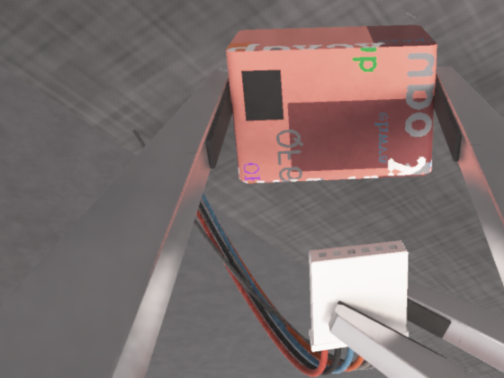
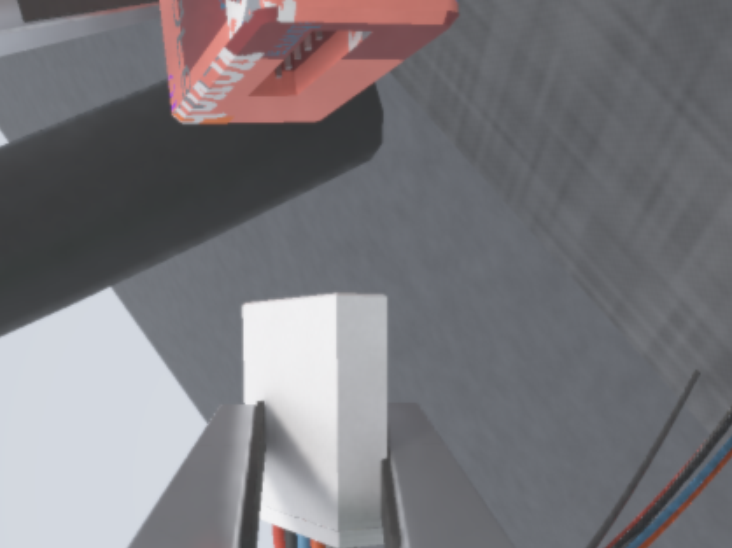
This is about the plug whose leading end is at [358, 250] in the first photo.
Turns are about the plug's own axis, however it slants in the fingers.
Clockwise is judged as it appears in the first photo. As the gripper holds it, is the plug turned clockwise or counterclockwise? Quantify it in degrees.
Counterclockwise, 26°

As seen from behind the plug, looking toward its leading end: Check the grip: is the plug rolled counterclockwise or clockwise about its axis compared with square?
Clockwise
